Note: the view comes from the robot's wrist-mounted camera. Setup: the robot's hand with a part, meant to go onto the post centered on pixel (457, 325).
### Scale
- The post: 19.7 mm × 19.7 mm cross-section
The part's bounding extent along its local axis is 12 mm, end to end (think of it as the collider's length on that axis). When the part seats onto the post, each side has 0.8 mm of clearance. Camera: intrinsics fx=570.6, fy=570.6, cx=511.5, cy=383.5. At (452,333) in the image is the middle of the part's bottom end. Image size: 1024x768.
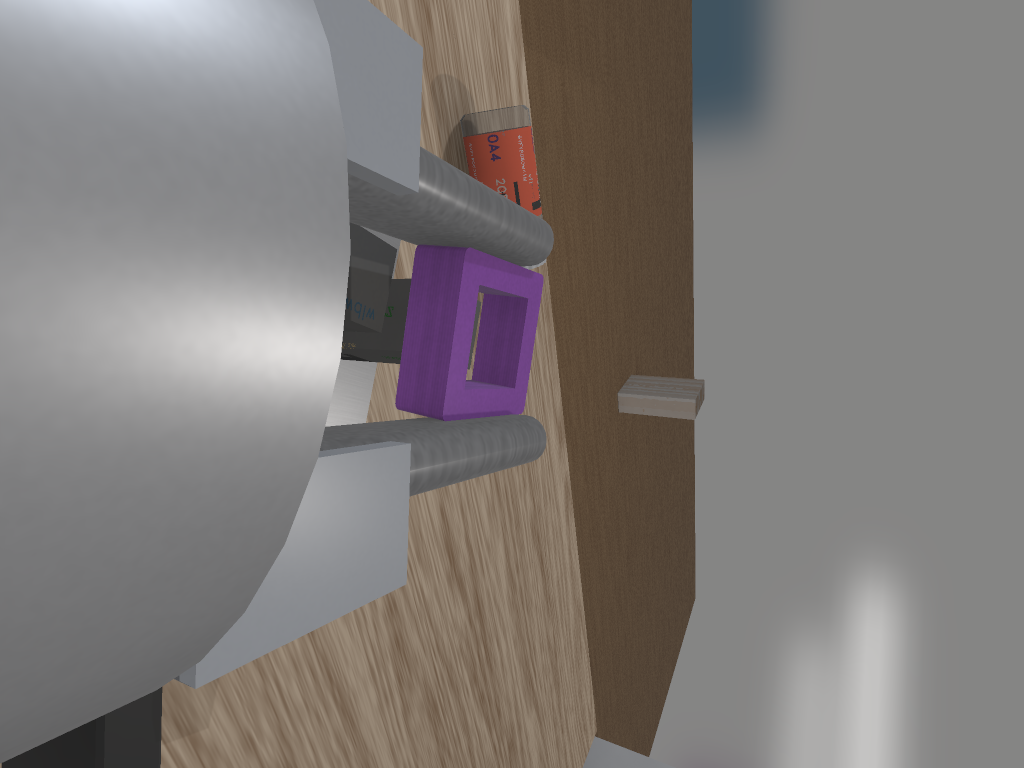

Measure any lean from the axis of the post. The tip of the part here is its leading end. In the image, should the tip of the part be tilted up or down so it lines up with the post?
down
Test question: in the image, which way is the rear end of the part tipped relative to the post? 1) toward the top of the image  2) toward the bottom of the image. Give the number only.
2
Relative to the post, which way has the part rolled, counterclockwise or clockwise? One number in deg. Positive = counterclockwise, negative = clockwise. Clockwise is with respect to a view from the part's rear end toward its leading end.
11.2
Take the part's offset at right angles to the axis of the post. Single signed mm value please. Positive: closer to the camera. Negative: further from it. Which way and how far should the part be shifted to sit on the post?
-20
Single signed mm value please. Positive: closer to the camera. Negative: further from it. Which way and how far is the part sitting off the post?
20
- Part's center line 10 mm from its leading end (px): (489,339)
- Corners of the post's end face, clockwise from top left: (443,278), (481,302), (470,369), (429,352)
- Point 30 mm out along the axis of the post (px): (559,329)
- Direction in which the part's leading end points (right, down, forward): [-0.86, -0.17, 0.48]
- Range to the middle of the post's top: 15.5 cm
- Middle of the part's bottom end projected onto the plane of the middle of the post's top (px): (410,331)
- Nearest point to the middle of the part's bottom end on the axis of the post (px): (496,327)
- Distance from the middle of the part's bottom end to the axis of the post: 20 mm
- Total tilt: 5.4 degrees
